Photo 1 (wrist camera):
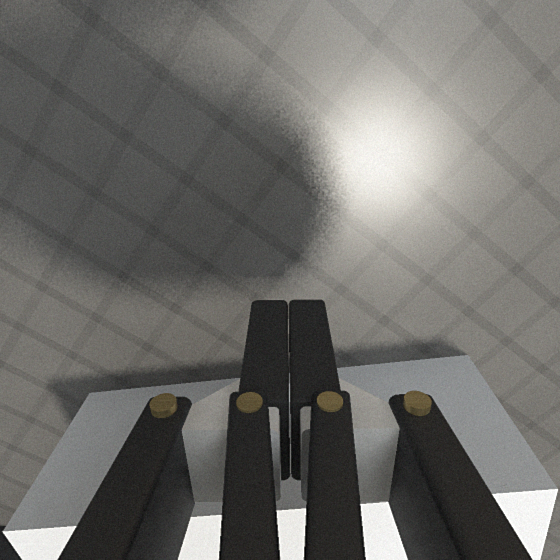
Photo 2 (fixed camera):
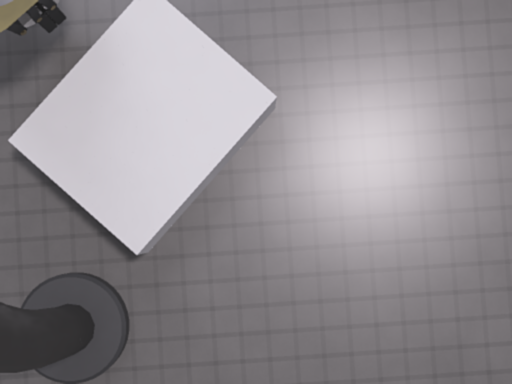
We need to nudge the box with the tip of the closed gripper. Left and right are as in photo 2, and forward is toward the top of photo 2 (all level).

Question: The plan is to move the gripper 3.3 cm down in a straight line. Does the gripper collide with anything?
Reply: No
